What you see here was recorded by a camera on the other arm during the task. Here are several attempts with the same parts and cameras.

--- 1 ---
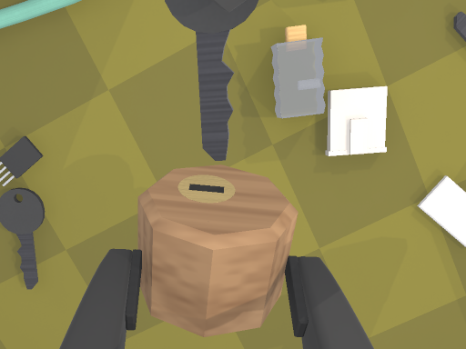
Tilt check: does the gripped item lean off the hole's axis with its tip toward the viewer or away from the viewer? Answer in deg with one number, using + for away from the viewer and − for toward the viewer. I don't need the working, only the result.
-13
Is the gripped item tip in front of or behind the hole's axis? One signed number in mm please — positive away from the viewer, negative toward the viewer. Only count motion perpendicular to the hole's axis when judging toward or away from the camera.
-0.8
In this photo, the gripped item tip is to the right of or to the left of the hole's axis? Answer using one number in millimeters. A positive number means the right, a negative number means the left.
2.6

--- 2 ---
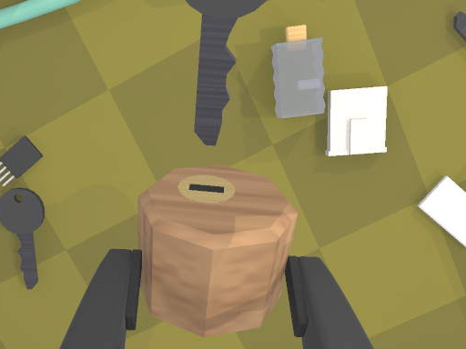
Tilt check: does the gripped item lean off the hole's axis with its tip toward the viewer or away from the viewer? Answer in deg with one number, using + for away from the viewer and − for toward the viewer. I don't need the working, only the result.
0
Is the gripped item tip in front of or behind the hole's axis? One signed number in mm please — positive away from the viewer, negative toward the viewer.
0.0
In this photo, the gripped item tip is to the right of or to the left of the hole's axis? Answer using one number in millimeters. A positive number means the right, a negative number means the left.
0.0

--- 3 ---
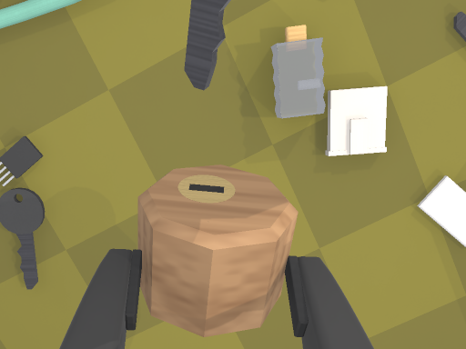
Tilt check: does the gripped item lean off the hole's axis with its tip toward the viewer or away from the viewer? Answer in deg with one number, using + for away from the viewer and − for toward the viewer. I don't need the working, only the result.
5
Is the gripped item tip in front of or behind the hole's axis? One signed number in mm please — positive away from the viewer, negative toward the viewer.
0.0
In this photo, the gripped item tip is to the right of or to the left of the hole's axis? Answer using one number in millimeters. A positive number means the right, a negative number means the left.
-3.0

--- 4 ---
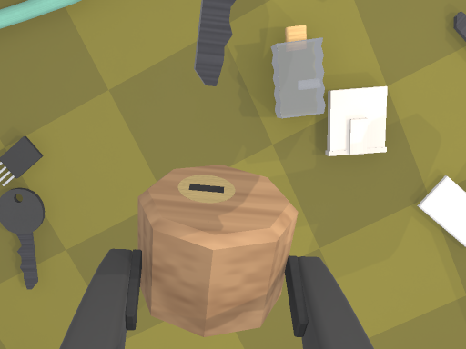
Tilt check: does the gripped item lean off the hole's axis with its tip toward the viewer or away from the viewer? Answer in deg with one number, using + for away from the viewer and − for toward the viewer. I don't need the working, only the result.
-15
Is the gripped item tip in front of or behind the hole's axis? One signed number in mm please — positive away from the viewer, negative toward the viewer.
5.1
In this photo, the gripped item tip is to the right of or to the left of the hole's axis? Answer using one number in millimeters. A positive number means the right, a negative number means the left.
-1.2
